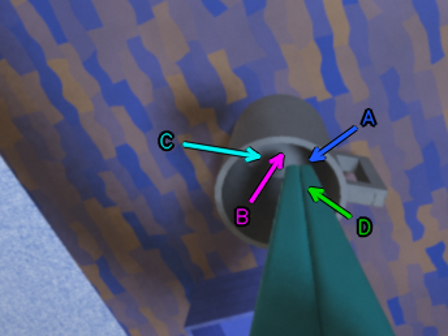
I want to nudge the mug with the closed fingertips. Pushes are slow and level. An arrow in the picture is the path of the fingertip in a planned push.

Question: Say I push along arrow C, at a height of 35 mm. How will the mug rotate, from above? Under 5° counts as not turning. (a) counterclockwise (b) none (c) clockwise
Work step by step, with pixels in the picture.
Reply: The push goes from [184, 144] to [258, 156].
In the picture, it goes mostly right.
The center of mass is at [289, 159].
The push's line passes through the center of mass.
Pushing right, through the center of mass, slides it with almost no turn.
Answer: b
